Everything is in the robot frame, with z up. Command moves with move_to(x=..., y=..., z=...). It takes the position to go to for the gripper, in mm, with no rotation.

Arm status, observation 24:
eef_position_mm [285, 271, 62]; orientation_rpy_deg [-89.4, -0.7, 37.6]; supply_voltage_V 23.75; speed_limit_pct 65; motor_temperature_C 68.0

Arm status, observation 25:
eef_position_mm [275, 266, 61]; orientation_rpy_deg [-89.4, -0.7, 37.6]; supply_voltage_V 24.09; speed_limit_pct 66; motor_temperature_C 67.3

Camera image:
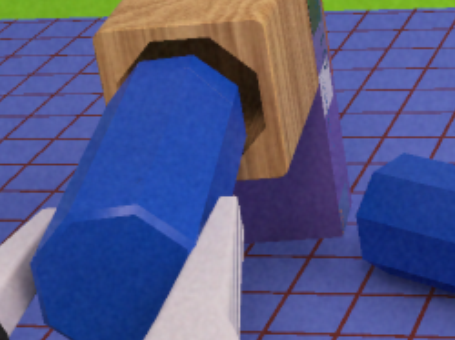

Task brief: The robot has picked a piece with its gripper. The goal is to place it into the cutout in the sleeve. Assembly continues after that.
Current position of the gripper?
[275, 266, 61]
